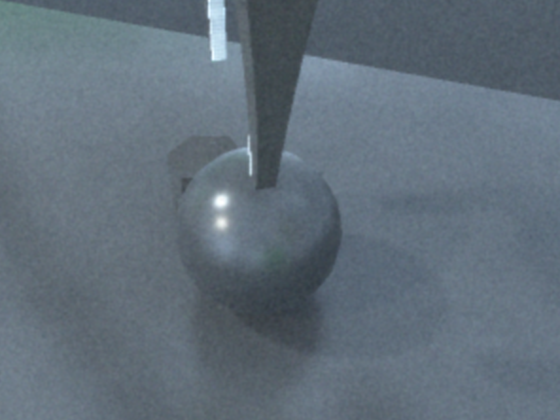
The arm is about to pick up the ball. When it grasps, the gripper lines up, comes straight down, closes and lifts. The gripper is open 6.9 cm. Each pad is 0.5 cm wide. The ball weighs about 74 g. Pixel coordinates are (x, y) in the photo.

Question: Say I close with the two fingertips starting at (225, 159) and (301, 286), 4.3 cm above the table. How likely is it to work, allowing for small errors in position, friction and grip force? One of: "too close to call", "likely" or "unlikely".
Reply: too close to call
